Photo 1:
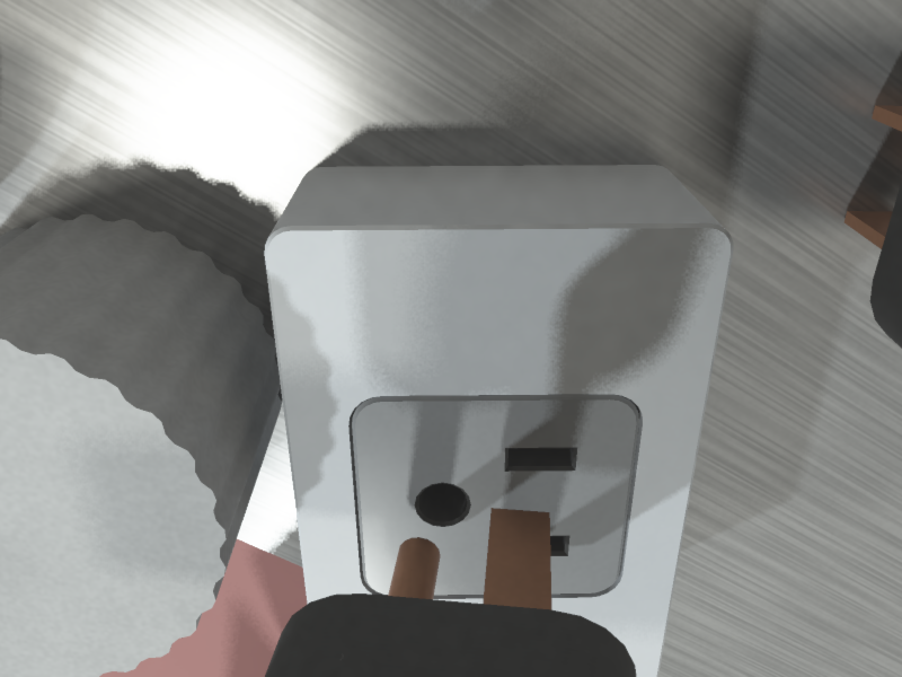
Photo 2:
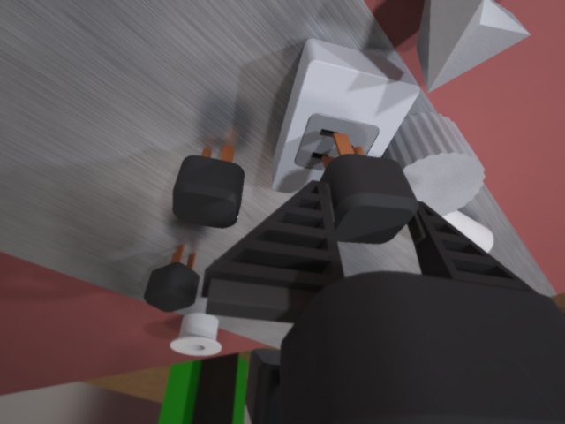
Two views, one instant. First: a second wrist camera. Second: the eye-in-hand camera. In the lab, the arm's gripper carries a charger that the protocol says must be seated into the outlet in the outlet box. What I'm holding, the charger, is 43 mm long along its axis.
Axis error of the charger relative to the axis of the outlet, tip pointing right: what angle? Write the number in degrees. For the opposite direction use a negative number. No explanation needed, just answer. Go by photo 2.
-5
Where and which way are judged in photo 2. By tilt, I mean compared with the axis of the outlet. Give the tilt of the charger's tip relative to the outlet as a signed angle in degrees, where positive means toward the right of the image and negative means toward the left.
-5°
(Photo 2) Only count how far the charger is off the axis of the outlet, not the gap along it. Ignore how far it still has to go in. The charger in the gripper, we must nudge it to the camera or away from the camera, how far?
Away from the camera, 1.8 mm.
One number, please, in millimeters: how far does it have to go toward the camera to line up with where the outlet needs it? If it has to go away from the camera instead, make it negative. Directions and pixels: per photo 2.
-1.8 mm
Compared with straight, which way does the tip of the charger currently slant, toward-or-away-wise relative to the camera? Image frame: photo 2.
Toward the camera
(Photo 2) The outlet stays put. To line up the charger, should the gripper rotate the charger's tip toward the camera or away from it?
Rotate the tip 5° away from the camera.
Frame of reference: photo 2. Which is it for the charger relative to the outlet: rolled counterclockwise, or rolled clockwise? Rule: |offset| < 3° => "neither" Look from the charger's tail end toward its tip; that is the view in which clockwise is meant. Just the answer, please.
neither
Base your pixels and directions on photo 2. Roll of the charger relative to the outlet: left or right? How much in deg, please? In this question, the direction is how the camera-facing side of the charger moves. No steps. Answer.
right, 1°
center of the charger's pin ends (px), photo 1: [471, 555]
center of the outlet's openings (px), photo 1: [493, 504]
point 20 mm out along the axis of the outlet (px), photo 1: [506, 645]
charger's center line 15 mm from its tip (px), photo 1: [459, 662]
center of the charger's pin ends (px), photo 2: [344, 147]
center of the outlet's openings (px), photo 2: [335, 147]
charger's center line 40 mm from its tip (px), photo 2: [369, 220]
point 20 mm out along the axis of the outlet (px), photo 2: [340, 177]
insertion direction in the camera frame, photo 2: [0.00, -0.75, 0.67]
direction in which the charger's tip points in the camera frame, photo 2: [-0.10, -0.78, 0.62]
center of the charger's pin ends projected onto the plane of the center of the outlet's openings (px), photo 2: [343, 142]
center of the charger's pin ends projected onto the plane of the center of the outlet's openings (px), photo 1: [470, 529]
